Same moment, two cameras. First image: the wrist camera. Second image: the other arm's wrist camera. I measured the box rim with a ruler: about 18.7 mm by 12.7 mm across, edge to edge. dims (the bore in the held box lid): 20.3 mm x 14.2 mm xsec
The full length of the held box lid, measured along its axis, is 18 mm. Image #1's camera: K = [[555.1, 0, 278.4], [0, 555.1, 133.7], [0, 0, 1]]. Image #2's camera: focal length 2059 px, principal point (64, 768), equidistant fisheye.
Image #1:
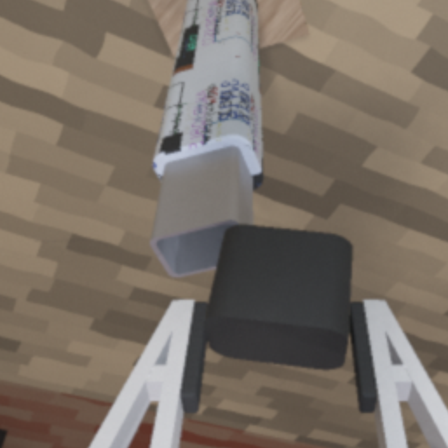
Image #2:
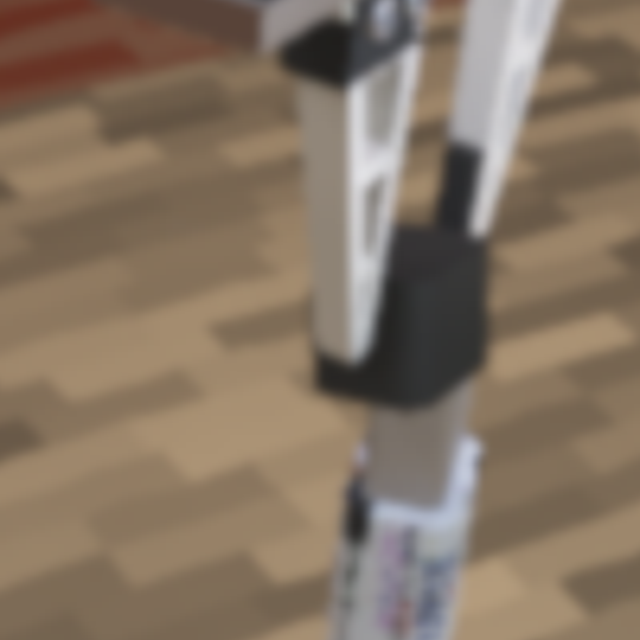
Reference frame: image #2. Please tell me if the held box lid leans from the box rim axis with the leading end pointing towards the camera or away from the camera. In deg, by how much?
towards, 14.0°
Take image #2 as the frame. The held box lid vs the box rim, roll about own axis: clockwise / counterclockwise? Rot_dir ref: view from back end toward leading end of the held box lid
clockwise
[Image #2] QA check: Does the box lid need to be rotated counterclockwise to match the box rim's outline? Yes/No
Yes
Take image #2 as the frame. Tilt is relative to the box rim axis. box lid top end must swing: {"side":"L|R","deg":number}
{"side":"R","deg":6.2}
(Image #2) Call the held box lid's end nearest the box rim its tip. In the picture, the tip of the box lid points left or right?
right
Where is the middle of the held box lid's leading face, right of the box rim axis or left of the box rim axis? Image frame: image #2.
left
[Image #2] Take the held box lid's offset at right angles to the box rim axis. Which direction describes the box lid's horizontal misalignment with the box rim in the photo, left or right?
Left
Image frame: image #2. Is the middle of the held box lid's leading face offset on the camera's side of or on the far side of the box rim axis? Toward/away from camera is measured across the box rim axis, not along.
camera's side
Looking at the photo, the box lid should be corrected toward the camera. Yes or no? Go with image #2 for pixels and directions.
No
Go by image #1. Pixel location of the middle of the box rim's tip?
(202, 249)
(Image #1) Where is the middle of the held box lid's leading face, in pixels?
(288, 253)
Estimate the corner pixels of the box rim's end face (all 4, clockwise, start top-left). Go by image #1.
(146, 239), (236, 218), (256, 259), (171, 279)
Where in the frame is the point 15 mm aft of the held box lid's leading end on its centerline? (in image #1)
(277, 329)
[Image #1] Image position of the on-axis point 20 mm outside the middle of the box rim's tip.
(195, 337)
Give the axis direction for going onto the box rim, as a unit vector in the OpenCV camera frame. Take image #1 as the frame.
[-0.05, -0.59, 0.80]
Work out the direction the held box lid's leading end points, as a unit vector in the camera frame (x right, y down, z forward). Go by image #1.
[0.13, -0.73, 0.67]
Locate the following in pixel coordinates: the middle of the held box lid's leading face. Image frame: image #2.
(402, 375)
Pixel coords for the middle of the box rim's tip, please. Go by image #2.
(428, 340)
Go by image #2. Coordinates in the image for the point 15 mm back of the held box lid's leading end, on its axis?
(401, 270)
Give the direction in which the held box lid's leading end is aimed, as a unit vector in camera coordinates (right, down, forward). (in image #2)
[0.07, 0.85, 0.53]
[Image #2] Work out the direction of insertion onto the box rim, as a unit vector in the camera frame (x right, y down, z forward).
[0.01, 0.68, 0.73]
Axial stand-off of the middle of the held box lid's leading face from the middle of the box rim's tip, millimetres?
5.4 mm
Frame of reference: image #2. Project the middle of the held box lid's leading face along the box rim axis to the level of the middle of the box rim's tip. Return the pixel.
(398, 407)
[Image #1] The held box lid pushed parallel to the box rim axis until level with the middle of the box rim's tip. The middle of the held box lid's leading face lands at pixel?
(286, 232)
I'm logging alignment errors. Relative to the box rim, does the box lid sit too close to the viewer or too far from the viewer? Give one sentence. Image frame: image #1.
It sits too close to the viewer.
